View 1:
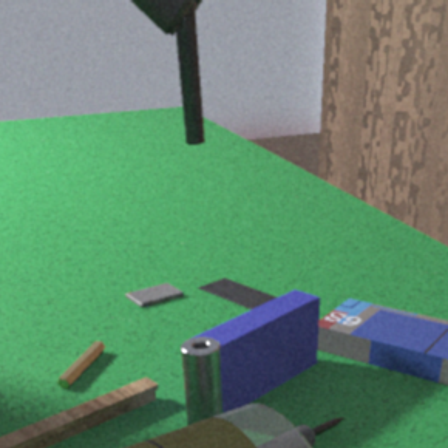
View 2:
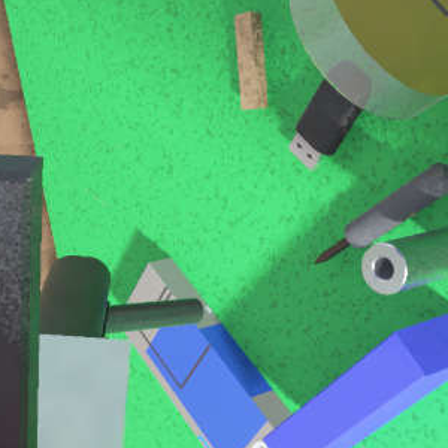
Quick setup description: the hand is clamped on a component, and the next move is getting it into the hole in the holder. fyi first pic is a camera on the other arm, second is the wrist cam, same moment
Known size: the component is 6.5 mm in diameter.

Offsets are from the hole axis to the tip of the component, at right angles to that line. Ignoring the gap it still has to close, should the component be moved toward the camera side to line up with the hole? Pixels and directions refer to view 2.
Yes

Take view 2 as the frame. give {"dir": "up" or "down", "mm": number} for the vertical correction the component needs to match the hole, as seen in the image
{"dir": "down", "mm": 2}

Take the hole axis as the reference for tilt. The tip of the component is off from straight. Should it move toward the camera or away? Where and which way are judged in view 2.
toward

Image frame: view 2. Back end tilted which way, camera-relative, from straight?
Toward the camera.

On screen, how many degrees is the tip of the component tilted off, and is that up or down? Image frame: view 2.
6°, down
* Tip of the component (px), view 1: (195, 141)
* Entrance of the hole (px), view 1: (200, 345)
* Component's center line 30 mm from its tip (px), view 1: (186, 35)
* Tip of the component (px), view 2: (194, 310)
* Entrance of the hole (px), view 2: (382, 268)
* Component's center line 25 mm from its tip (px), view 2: (117, 318)
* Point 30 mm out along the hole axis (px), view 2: (316, 286)
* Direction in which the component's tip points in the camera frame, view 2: [0.78, -0.05, 0.62]
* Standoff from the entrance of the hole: 74 mm
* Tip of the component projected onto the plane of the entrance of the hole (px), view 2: (375, 263)
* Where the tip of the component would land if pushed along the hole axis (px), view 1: (206, 346)
